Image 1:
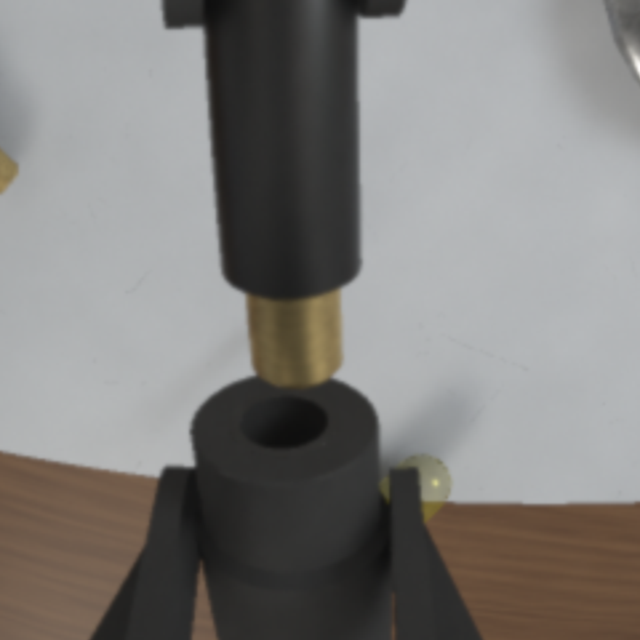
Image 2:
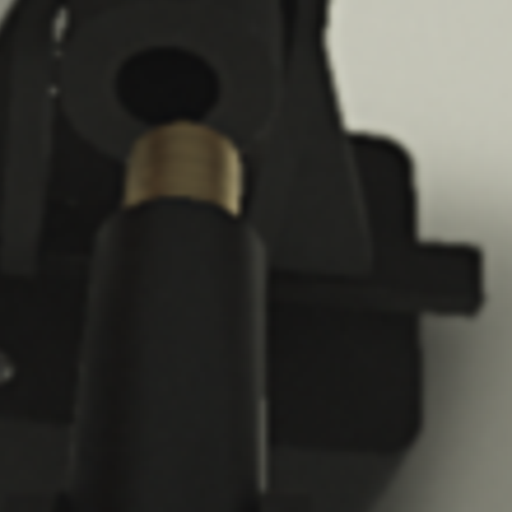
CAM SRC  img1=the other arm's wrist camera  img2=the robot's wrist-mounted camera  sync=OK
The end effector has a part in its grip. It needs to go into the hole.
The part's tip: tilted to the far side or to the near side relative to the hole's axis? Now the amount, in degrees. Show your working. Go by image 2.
Tip at [184, 154]
30 mm back along its center line: [170, 392]
If it were straight, that would be at [170, 392]
The difference has a component of 0.0 px to the near side
At about 7.38 px/mm, that's 0.0 / 7.38 = 0.0 mm
Its back end leans asin(0.0 / 30) = 0° that way
Final answer: 0 degrees

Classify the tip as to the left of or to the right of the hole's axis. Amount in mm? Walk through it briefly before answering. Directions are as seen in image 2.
Tip at [184, 154], hole at [167, 87]
Gap along the axis ≈ 8.5 mm
Pushed straight in, it lands at [187, 99]
Its miss has a component of 21.2 px right
Scale that way ≈ 9.78 px/mm
Offset = 21.2 / 9.78 = 2.2 mm
Final answer: 2.2 mm right

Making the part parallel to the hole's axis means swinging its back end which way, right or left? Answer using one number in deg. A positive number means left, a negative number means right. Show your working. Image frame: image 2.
Tip at [184, 154]
30 mm back along its center line: [170, 392]
If it were straight, that would be at [170, 392]
The difference has a component of 0.0 px right
At about 12.07 px/mm, that's 0.0 / 12.07 = 0.0 mm
Its back end leans asin(0.0 / 30) = 0° that way
Final answer: 0

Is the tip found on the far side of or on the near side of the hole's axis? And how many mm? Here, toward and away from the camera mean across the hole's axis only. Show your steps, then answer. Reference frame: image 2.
Image 2: tip at [184, 154], hole at [167, 87]
Image 1: tip at [297, 370], hole at [284, 421]
Let g be the gap along the axis, d the offset away from image 2's camera, and s the offset to the right in image 2
s ≈ 2.2 mm
In image 2 it looks 6.4 mm out along the axis: 0.64 g + 0.77 d - 0.01 s = 6.4
In image 1 it looks 5.9 mm out along the axis: 0.79 g - 0.61 d - 0.03 s = 5.9
Solving: g = 8.5 mm, d = 1.3 mm
Final answer: 1.3 mm to the far side
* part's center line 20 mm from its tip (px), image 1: [288, 215]
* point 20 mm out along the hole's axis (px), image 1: [273, 280]
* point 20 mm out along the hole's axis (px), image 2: [156, 225]
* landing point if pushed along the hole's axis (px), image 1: [301, 427]

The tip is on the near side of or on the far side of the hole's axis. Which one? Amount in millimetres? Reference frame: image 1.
1.4 mm to the near side
